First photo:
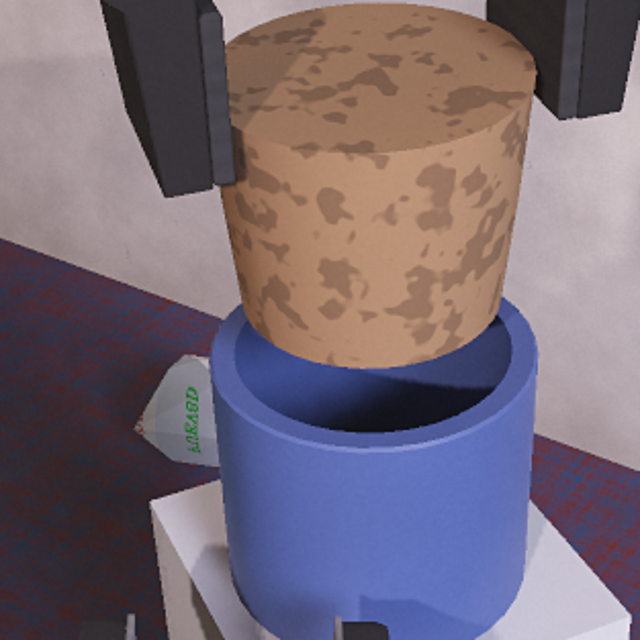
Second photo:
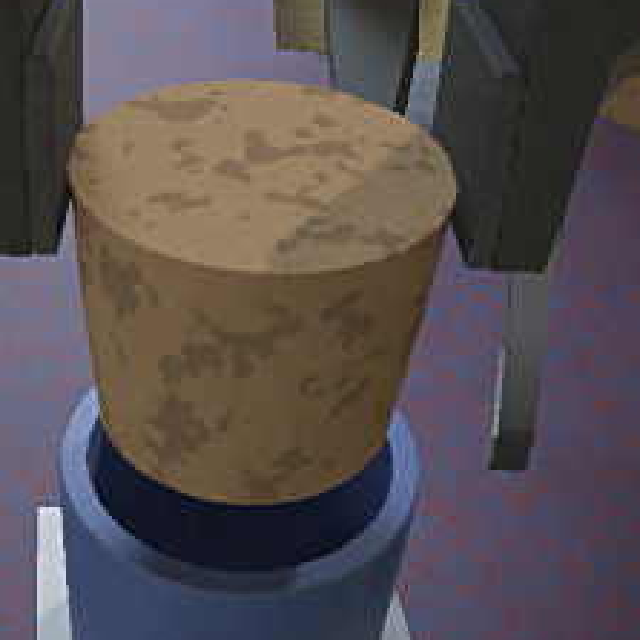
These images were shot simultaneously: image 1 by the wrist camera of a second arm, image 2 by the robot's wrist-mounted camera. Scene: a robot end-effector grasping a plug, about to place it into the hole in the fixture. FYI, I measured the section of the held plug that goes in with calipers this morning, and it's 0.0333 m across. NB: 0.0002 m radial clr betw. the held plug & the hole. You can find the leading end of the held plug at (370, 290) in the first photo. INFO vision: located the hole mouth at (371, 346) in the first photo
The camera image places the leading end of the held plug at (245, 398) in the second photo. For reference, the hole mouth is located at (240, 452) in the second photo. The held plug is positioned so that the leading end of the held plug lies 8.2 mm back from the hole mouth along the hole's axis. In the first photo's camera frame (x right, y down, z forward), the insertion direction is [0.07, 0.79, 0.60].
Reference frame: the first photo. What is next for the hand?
It's lined up and straight, so slide it straight in.
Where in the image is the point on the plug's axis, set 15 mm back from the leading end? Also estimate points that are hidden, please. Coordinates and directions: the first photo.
(369, 179)
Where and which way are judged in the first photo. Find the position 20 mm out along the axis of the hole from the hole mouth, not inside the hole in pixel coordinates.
(368, 203)
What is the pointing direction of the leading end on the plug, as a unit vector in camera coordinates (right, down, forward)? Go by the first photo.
[0.07, 0.78, 0.62]
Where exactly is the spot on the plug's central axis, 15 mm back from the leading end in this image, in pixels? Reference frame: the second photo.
(254, 281)
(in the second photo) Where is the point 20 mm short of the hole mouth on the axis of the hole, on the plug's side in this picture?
(252, 308)
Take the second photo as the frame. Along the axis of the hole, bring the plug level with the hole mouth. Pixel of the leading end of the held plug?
(240, 452)
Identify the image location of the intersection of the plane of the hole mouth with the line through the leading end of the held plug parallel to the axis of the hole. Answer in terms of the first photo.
(371, 346)
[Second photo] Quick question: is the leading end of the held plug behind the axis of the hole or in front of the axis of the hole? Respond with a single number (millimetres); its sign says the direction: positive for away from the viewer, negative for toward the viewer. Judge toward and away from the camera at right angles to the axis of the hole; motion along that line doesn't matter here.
0.0
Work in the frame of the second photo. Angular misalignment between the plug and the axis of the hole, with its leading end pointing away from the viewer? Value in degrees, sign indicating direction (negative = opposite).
-1
